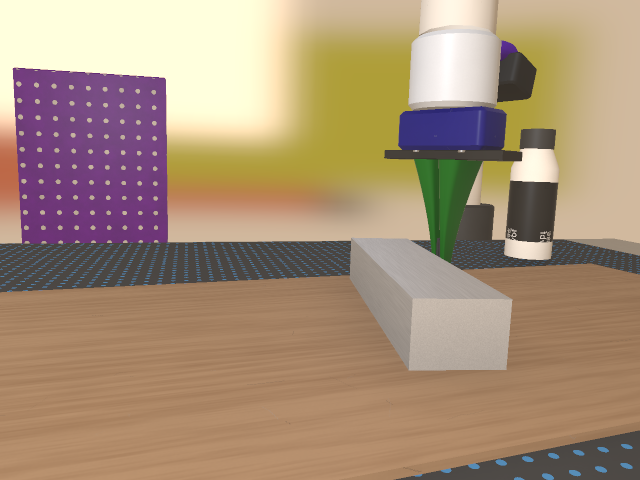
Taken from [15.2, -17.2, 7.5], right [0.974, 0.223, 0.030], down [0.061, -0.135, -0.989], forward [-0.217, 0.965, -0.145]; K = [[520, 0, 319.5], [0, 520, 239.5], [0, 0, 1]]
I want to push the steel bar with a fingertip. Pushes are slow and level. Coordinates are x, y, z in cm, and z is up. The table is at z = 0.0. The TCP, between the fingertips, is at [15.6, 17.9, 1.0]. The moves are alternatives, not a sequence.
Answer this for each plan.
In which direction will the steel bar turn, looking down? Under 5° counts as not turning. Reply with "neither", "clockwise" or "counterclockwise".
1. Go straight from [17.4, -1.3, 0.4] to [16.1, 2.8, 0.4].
neither
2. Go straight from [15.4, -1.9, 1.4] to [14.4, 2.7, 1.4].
neither
